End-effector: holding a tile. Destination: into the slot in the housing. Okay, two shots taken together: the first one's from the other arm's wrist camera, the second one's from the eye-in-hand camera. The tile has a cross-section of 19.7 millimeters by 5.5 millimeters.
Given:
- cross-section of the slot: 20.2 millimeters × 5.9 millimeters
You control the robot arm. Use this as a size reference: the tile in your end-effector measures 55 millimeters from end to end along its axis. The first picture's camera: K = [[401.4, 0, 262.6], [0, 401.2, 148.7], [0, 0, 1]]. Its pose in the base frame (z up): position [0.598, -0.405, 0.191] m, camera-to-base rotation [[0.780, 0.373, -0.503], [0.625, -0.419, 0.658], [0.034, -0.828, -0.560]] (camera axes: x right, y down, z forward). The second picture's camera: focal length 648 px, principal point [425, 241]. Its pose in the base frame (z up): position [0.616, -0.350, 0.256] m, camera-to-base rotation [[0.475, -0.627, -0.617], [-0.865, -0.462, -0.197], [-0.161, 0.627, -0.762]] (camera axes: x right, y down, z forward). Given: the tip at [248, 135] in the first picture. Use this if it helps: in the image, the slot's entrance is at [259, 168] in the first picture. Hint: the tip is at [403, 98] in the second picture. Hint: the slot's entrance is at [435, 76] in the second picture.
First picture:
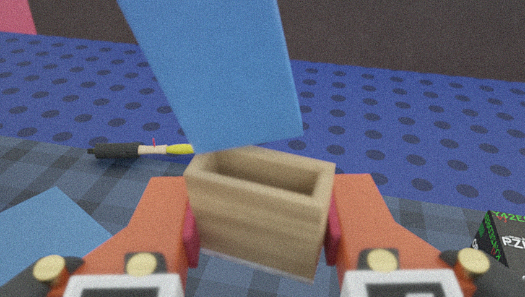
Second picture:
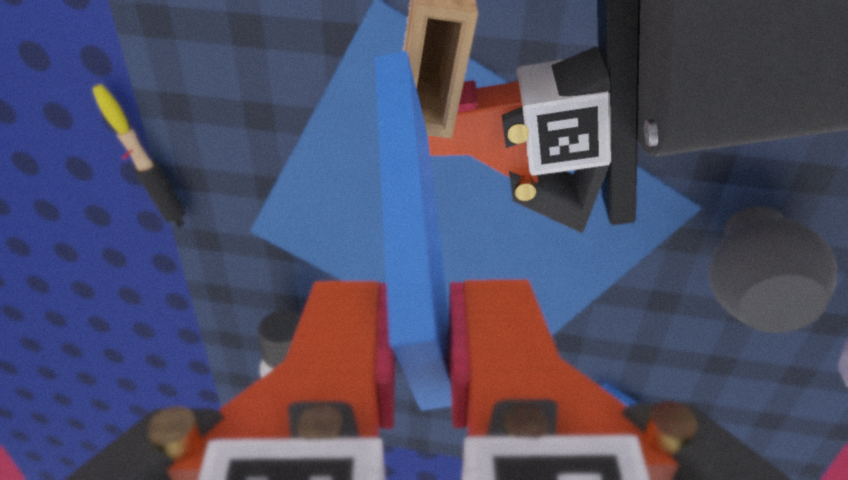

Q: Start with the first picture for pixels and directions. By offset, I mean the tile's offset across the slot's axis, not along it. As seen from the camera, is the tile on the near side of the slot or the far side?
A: far
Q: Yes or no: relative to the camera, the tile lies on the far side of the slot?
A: Yes
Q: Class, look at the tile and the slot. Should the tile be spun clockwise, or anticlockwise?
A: clockwise
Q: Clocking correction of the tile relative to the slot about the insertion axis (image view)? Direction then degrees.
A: CW 19 deg
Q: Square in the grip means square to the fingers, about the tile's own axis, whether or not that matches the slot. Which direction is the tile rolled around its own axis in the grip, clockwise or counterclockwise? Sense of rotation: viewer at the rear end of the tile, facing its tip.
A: Counterclockwise
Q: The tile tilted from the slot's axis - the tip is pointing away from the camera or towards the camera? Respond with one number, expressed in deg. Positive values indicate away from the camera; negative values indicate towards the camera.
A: 1
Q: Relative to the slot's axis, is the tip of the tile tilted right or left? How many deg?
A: 12° right
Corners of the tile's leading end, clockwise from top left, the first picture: [198, 134], [300, 115], [303, 136], [195, 155]
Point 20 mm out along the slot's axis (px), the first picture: [256, 70]
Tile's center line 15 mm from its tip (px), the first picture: [224, 67]
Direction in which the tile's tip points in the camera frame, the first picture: [0.23, 0.68, 0.69]
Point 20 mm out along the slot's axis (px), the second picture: [438, 135]
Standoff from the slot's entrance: 2.2 mm
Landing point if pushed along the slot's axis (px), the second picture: [403, 92]
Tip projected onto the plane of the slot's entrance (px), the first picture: [249, 144]
